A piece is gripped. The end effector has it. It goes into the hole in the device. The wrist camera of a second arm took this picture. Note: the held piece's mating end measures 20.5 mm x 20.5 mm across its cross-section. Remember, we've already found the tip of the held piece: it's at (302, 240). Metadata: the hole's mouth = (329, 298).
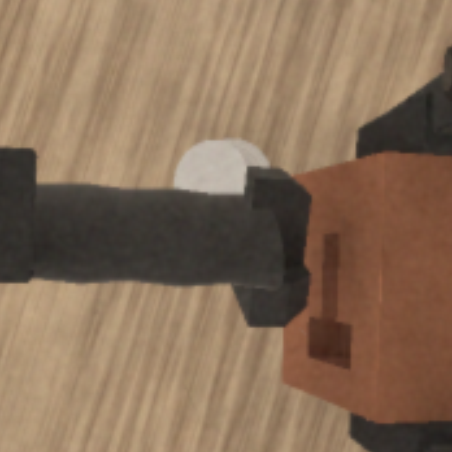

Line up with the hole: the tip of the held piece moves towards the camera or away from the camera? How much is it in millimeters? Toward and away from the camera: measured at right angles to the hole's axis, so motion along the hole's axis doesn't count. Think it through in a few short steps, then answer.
Tip at (302, 240), hole at (329, 298)
Gap along the axis ≈ 6.3 mm
Pushed straight in, it lands at (340, 241)
Its miss has a component of 9.5 px towards the camera
Scale that way ≈ 2.13 px/mm
Offset = 9.5 / 2.13 = 4.5 mm
So: 4.5 mm away
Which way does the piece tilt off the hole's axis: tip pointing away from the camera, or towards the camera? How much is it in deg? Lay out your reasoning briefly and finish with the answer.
If it were straight, the piece would be seen about 72° from end-on
It's seen about 77° from end-on
Its rear end leans 77 - 72 = 5° away from the camera, so its tip points towards the camera
So: 5° towards
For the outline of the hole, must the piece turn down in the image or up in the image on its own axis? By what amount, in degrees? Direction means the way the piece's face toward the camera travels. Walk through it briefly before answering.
Across its tip, its midline runs from (296, 288) to (307, 191)
Matched to the hole, that would run from (300, 291) to (304, 189)
So it's rolled about 18° down in the image
So: 18° up
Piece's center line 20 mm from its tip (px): (170, 234)
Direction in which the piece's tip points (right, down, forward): [0.95, 0.05, 0.30]
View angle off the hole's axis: 71°
